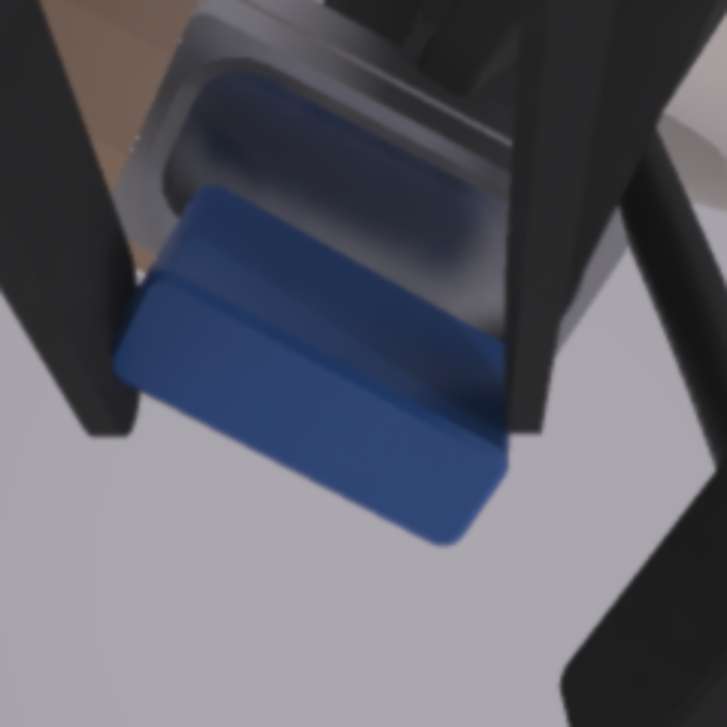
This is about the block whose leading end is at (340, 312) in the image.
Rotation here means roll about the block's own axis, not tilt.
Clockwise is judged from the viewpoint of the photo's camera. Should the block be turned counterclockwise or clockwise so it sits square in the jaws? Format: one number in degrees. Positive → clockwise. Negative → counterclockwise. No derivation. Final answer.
-30.0
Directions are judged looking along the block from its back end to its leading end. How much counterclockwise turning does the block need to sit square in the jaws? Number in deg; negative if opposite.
30.0
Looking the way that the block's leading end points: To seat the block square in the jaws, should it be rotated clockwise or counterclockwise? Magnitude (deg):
Counterclockwise, 30.0°
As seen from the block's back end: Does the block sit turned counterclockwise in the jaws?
No
